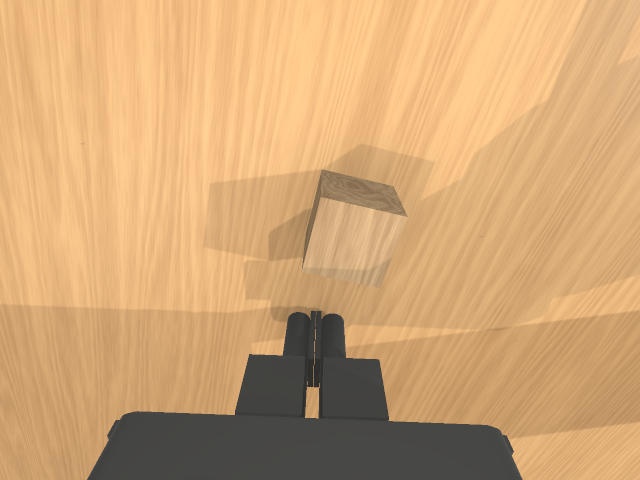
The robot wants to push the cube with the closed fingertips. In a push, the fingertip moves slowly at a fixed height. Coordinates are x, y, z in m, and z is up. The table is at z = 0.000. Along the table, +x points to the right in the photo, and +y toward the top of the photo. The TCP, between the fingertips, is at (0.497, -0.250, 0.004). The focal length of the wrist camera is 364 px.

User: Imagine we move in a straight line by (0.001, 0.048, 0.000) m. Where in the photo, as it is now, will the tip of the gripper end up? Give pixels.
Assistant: (317, 232)

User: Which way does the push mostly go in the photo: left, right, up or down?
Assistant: up

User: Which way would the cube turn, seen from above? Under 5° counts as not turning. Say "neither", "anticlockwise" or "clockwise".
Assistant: clockwise
